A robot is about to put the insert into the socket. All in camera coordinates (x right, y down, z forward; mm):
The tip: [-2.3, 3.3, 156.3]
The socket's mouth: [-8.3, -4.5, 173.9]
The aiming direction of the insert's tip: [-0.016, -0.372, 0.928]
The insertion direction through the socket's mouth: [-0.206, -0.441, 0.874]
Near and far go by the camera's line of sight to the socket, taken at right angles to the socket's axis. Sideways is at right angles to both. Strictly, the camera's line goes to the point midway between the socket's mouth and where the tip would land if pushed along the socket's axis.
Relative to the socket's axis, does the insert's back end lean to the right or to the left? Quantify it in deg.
8.7 degrees left
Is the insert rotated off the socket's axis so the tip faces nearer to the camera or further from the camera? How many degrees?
8.3 degrees further
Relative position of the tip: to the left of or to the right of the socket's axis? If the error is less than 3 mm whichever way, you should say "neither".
neither
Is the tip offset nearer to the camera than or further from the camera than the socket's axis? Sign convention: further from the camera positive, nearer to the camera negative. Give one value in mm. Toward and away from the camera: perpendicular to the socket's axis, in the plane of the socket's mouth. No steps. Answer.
-0.2
